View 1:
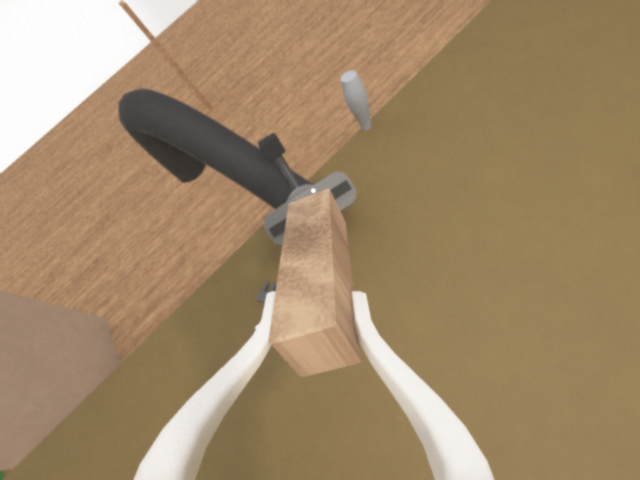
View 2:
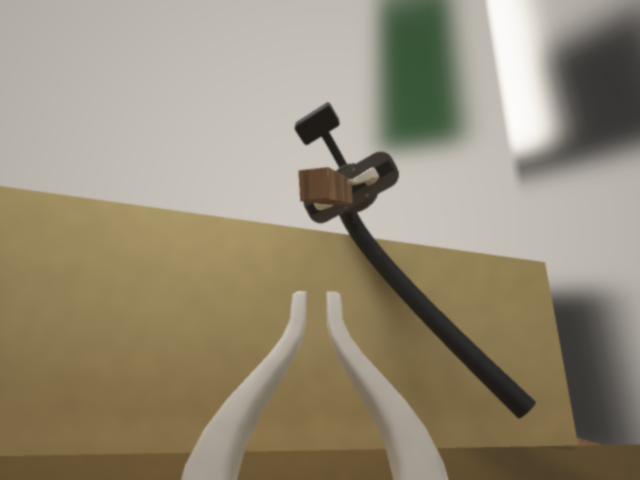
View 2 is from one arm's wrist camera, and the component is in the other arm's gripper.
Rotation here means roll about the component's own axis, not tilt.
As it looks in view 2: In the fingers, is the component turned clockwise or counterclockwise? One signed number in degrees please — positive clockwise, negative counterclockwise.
24

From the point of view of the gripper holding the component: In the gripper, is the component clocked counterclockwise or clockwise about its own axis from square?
Counterclockwise

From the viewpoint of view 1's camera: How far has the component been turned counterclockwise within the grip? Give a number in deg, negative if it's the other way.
24

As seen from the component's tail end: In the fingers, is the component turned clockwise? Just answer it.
No

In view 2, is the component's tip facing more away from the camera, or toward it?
Toward
